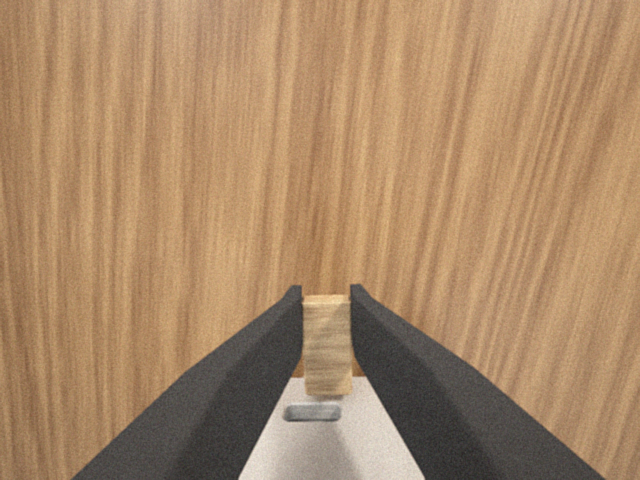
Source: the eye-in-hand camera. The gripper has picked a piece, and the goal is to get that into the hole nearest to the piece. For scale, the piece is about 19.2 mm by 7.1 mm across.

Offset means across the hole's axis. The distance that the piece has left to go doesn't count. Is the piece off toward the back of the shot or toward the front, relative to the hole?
Toward the back
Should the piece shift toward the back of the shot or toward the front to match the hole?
Toward the front
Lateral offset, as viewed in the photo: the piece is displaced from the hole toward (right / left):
Right
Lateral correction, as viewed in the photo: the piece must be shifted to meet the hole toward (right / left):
Left
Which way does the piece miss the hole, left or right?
right
